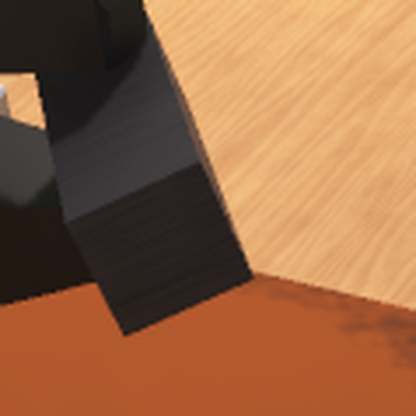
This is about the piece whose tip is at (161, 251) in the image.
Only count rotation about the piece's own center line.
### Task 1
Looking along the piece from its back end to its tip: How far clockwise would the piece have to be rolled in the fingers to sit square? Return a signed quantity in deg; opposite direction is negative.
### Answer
-15

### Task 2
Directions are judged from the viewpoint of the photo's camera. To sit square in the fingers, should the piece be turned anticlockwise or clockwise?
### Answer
Clockwise

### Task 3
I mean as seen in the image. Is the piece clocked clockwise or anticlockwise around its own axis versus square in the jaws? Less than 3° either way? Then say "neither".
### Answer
Anticlockwise

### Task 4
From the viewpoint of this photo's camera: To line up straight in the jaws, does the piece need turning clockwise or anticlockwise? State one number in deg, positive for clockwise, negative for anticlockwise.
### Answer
+15
